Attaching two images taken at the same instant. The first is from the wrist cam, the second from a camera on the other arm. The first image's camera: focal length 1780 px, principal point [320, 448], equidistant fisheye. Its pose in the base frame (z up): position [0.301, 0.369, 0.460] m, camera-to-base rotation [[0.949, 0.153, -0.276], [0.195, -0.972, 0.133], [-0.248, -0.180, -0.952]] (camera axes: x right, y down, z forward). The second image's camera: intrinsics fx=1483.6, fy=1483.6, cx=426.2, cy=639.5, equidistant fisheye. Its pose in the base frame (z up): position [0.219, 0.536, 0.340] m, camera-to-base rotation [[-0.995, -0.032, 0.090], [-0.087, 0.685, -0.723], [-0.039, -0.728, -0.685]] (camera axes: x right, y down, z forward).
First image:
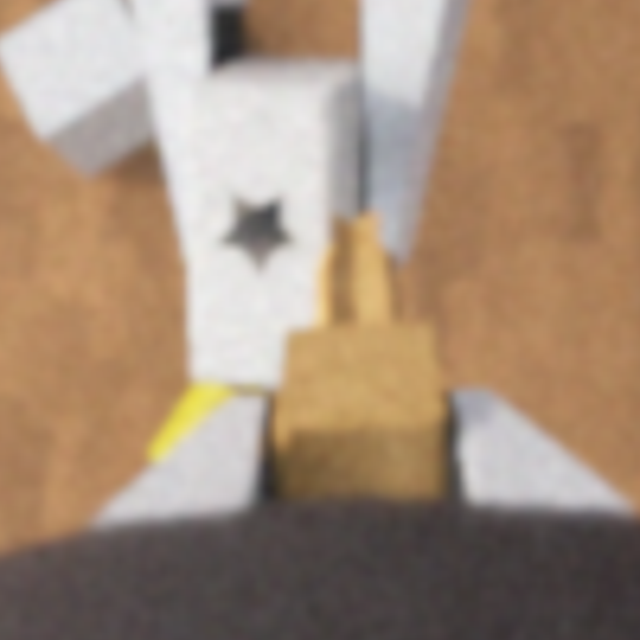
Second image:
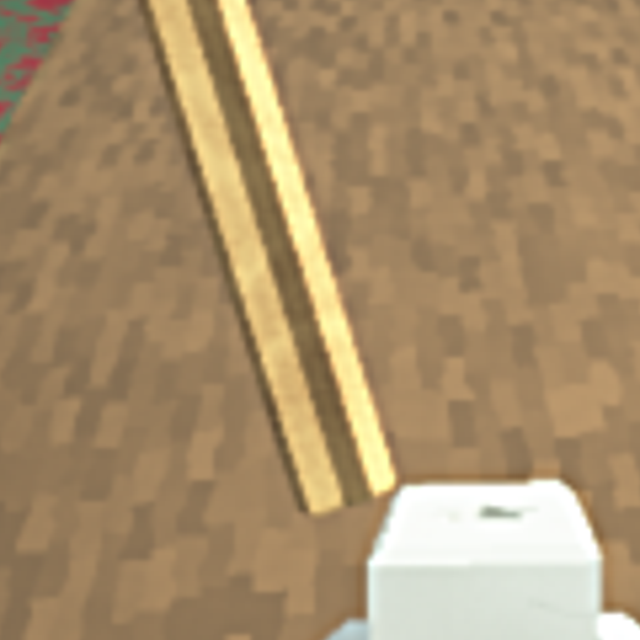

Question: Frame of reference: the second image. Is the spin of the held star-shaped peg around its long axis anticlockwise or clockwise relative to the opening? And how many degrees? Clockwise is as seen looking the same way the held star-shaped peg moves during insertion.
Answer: anticlockwise, 1°
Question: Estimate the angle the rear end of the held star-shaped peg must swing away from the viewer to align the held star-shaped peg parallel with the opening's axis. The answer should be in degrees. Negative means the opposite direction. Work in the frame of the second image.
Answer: -1
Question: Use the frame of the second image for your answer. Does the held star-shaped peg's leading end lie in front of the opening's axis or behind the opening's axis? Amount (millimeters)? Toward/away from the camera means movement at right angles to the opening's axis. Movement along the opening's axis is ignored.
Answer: behind, 1.2 mm
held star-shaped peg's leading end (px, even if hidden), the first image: [355, 243]
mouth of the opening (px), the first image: [258, 231]
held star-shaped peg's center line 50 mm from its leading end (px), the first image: [358, 359]
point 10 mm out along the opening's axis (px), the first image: [233, 248]
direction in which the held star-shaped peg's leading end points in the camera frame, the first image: [0.01, -0.34, 0.94]
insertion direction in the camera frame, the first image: [0.27, -0.33, 0.91]
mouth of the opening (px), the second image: [483, 513]
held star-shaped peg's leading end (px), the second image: [347, 503]
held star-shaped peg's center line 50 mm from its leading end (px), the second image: [193, 13]
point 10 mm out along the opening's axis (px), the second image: [480, 409]
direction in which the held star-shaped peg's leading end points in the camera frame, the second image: [0.29, 0.93, 0.22]
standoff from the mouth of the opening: 1.2 mm
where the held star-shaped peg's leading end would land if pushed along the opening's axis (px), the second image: [347, 516]
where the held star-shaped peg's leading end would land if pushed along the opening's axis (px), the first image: [357, 240]
